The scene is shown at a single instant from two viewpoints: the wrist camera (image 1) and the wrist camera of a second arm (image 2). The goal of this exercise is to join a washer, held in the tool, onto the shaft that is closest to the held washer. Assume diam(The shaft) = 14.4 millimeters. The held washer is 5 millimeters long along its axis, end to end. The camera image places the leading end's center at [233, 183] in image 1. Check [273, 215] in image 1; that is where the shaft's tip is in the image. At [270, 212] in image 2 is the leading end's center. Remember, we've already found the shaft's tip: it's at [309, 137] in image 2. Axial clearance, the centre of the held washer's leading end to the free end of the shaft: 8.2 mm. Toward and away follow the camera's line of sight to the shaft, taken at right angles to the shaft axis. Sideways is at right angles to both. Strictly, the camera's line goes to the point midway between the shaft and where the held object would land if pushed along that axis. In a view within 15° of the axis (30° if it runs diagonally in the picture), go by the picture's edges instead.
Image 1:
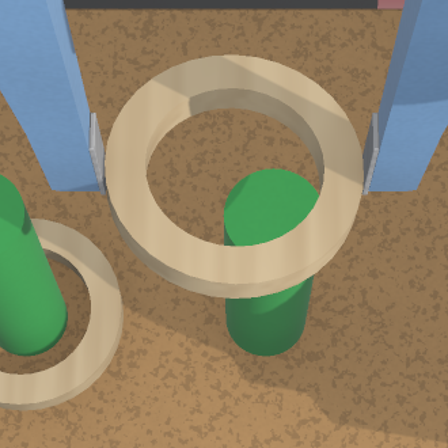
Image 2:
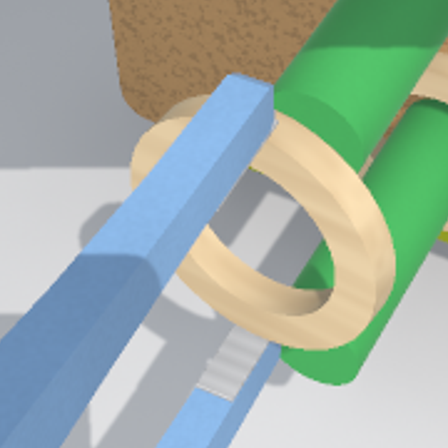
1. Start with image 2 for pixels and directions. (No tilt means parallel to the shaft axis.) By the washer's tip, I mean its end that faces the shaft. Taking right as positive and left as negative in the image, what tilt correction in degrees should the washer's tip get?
-6°

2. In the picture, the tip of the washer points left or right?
right

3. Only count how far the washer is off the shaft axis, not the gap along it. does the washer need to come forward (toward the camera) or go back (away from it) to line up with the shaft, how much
forward, 5.8 mm

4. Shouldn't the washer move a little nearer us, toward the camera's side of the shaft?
Yes
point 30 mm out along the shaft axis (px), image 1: [281, 115]
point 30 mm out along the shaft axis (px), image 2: [183, 317]
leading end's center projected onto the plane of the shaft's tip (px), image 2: [301, 167]
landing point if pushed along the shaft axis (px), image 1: [233, 207]

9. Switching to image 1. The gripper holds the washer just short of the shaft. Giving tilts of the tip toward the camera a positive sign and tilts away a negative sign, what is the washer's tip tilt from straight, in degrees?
+5°

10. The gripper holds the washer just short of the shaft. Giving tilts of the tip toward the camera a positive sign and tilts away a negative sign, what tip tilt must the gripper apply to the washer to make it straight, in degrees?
-5°
